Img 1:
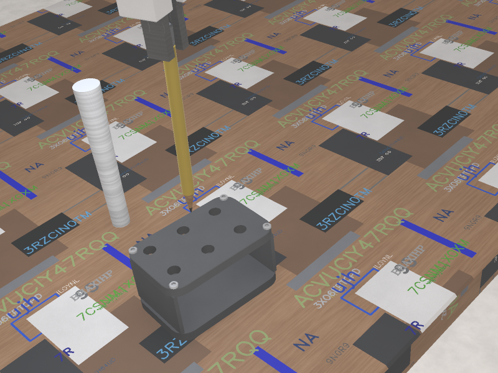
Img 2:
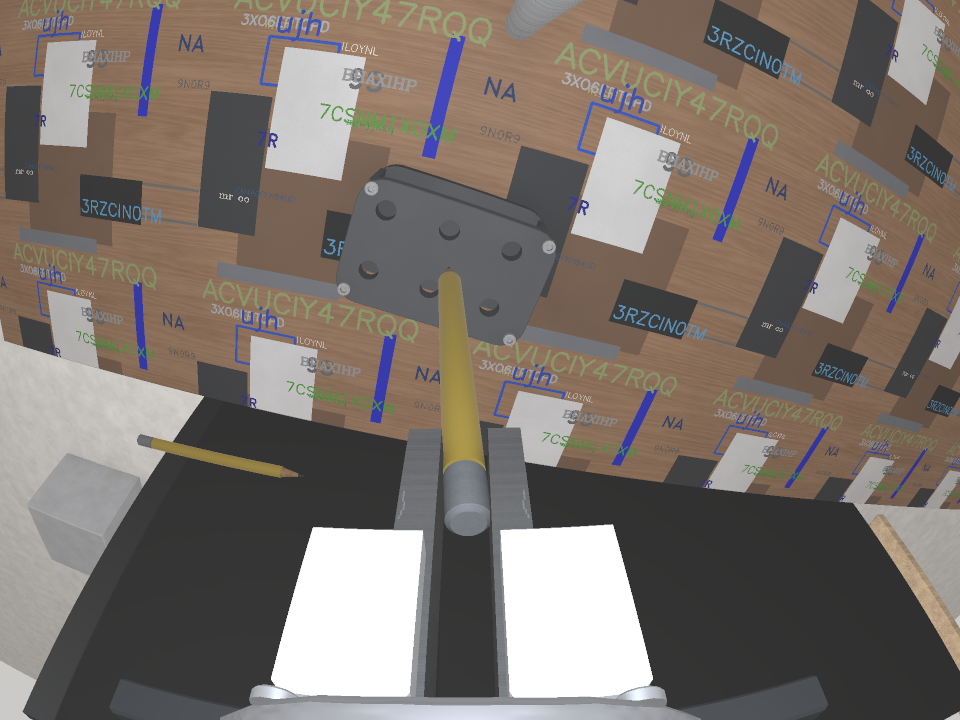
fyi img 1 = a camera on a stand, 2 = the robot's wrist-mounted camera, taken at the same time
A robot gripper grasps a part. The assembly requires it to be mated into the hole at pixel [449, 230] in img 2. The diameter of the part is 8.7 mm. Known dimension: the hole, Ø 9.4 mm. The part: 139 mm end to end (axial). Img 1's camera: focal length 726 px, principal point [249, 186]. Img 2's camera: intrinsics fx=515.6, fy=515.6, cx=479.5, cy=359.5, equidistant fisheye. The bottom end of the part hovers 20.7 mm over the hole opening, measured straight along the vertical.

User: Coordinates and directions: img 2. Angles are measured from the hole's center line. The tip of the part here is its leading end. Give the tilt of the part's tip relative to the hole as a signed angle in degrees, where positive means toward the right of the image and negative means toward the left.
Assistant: -3°
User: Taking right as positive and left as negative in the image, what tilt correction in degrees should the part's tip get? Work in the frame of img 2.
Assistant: 3°
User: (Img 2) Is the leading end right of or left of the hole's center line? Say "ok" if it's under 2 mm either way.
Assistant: ok
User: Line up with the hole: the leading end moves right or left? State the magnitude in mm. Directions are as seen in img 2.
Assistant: 1.2 mm left
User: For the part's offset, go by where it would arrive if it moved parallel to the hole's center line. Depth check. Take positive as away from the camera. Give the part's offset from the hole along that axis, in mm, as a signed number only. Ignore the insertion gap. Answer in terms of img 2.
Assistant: +10.5
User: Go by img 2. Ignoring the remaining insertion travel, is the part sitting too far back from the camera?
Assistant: Yes.
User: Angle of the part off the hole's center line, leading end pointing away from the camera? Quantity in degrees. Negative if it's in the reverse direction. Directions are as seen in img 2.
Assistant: 0
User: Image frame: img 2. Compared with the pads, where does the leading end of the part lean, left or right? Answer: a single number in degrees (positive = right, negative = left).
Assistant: -4
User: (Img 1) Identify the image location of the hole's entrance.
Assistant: [183, 230]
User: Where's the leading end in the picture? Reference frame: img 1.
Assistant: [191, 211]
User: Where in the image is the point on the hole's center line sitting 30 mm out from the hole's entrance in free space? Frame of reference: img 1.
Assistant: [176, 197]
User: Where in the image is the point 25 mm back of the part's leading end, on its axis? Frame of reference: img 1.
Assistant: [187, 182]
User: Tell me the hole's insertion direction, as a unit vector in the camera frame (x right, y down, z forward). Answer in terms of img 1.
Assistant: [0.09, 0.80, 0.60]
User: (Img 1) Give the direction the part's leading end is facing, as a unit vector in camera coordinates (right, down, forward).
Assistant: [0.07, 0.83, 0.56]
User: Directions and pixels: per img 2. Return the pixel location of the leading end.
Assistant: [448, 267]
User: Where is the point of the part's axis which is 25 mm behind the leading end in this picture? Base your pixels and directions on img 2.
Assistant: [450, 289]
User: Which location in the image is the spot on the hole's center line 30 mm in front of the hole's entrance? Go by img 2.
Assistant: [447, 249]
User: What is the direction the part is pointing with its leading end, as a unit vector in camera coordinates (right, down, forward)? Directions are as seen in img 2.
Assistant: [-0.08, -0.49, 0.87]
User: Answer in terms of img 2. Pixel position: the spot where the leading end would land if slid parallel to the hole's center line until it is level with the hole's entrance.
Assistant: [450, 252]
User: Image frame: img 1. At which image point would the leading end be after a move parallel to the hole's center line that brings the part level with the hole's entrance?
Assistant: [195, 234]
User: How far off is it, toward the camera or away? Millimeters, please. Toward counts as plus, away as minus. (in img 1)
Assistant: +6.9 mm
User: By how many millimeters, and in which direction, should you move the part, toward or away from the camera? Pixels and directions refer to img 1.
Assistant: 6.9 mm away from the camera
